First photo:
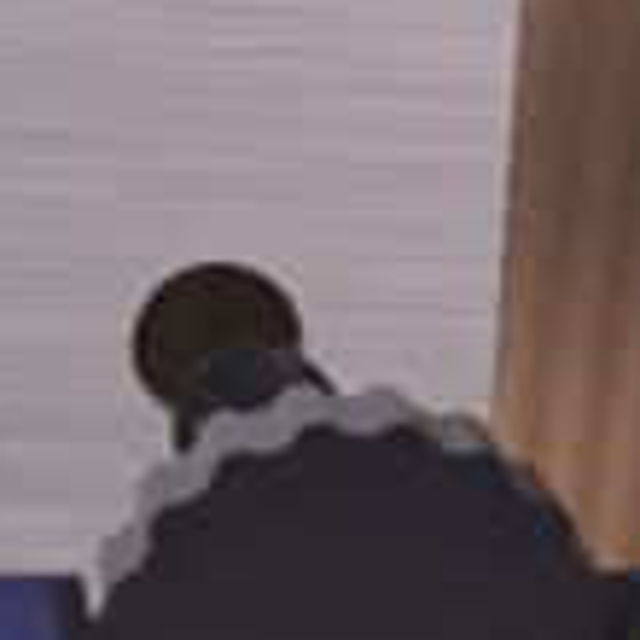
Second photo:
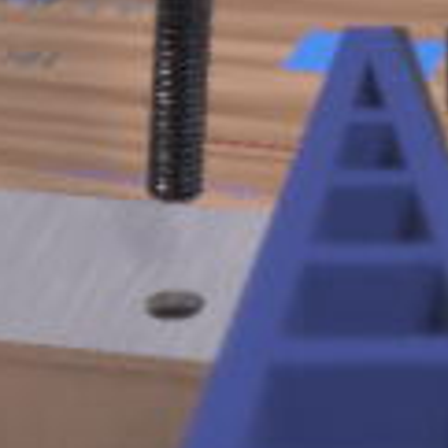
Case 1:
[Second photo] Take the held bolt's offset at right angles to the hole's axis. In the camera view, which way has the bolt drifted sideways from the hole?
To the right
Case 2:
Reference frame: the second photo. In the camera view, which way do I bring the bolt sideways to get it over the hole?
To the left
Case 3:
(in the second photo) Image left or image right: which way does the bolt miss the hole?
Image right
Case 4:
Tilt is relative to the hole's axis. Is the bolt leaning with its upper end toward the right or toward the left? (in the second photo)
Its upper end is leaning toward the right.
